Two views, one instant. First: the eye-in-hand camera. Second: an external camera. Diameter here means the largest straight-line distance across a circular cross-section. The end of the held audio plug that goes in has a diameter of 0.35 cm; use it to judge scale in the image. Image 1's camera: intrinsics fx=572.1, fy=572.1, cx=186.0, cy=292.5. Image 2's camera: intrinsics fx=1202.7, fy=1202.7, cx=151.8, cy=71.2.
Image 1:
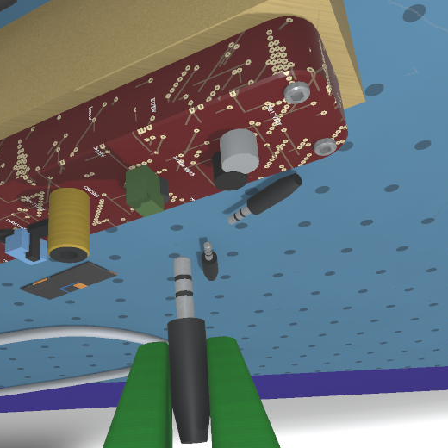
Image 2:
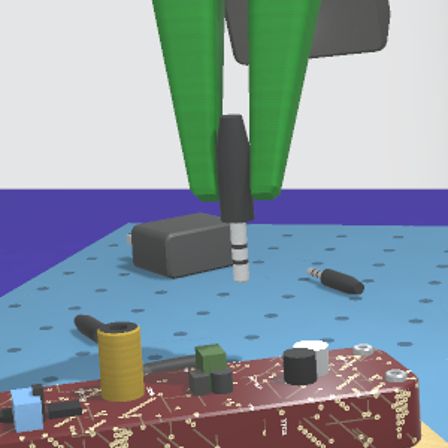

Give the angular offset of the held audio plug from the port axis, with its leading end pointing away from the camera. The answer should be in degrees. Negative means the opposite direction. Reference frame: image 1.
-2.0

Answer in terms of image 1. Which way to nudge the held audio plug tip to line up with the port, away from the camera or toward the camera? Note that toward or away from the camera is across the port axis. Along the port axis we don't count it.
Away
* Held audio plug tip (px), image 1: (181, 258)
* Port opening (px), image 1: (68, 255)
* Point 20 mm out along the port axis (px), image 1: (67, 338)
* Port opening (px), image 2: (118, 327)
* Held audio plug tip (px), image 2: (241, 281)
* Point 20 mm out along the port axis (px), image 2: (112, 237)
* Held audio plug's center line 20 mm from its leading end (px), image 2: (235, 192)
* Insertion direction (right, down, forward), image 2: [0.06, 0.99, 0.08]
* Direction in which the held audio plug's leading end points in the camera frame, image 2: [0.07, 0.99, 0.11]
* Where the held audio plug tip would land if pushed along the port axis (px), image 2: (243, 315)
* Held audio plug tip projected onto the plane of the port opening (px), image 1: (179, 225)

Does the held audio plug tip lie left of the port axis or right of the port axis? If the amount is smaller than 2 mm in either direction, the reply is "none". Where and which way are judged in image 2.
Right

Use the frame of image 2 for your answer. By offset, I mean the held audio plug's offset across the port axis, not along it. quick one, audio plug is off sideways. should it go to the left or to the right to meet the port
to the left
